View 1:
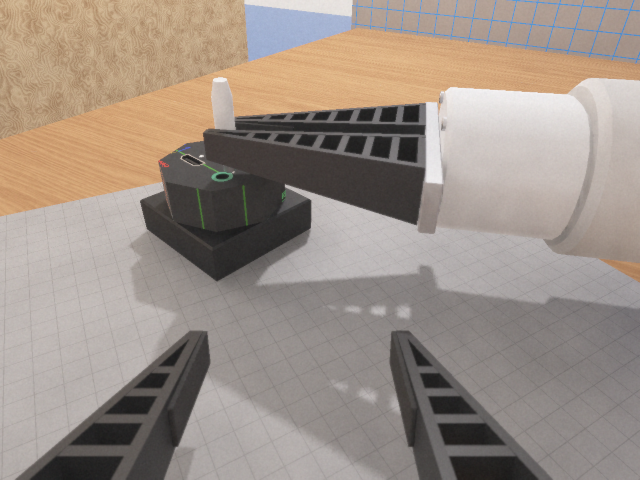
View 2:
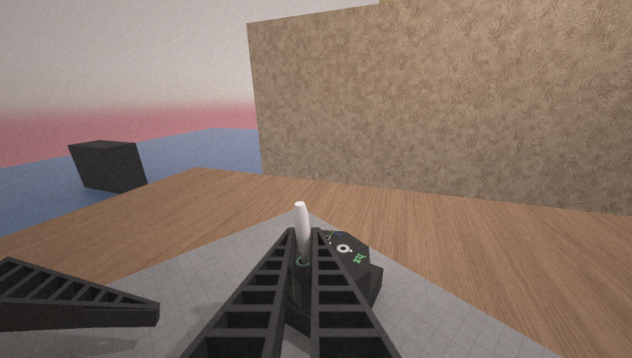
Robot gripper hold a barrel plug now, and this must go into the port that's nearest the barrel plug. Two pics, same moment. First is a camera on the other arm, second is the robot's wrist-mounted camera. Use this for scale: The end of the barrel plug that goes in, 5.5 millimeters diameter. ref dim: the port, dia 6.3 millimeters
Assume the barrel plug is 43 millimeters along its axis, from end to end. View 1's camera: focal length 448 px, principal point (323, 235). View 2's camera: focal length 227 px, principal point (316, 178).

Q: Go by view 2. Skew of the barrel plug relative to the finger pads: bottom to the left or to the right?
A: Right

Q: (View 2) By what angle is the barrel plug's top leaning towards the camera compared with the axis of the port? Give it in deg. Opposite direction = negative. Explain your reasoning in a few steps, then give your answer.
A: Bottom at (305, 261)
30 mm back along its center line: (301, 222)
If it were straight, that would be at (304, 221)
The difference has a component of 0.5 px nearer to the camera
At about 0.88 px/mm, that's 0.5 / 0.88 = 0.6 mm
Its top leans asin(0.6 / 30) = 1° that way, so its bottom points further from the camera
Answer: 1

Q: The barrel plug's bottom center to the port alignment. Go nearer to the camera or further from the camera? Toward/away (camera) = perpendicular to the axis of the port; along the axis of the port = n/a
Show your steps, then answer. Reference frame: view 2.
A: View 2: bottom at (305, 261), port at (303, 261)
View 1: bottom at (229, 171), port at (222, 176)
Let g be the gap along the axis, d the offset away from view 2's camera, and s the offset to the right in view 2
s ≈ 1.7 mm
In view 2 it looks -0.5 mm out along the axis: 0.76 g + 0.65 d = -0.5
In view 1 it looks 3.7 mm across the axis (right is positive): -0.94 d + 0.34 s = 3.7
Solving: g = 2.2 mm, d = -3.3 mm
Answer: Further

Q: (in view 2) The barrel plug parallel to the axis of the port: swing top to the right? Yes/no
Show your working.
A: Bottom at (305, 261)
30 mm back along its center line: (301, 222)
If it were straight, that would be at (304, 221)
The difference has a component of 2.4 px to the left
At about 1.67 px/mm, that's 2.4 / 1.67 = 1.4 mm
Its top leans asin(1.4 / 30) = 3° that way, so its bottom points to the right
Answer: Yes
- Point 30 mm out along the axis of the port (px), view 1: (214, 114)
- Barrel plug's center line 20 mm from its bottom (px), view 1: (225, 131)
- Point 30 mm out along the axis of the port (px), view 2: (301, 222)
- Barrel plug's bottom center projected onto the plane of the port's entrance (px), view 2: (306, 264)
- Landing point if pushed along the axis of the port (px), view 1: (230, 175)

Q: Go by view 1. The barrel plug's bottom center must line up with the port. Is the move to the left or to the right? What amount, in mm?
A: 3.7 mm left
